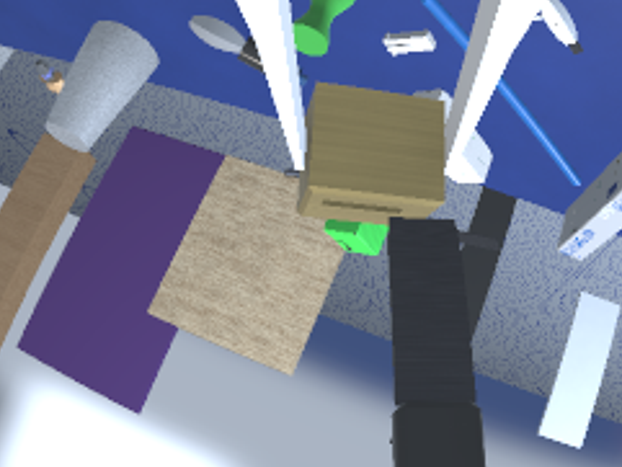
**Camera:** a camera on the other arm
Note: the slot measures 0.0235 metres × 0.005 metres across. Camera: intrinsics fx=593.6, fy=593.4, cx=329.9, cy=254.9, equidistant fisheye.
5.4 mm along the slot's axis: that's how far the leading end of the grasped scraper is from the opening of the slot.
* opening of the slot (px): (362, 206)
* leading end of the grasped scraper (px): (421, 218)
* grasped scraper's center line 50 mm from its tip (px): (435, 400)
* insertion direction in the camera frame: [0.06, -0.97, 0.22]
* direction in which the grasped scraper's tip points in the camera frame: [0.00, -0.88, 0.48]
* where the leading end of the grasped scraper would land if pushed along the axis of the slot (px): (422, 199)
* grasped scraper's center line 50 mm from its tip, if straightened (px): (415, 406)
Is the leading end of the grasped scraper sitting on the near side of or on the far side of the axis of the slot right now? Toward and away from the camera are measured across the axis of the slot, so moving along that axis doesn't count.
near side
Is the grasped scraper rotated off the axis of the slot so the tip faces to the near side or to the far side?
far side
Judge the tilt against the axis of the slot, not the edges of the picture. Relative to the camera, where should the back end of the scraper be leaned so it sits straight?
Away from the camera
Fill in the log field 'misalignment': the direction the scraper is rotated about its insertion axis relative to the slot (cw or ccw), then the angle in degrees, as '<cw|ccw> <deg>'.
ccw 6.6
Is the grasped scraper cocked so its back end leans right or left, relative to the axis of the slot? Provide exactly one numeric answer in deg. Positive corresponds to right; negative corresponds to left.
4.7
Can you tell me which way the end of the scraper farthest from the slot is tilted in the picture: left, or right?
Right
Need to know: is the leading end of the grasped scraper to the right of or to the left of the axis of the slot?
right
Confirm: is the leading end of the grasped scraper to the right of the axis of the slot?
yes
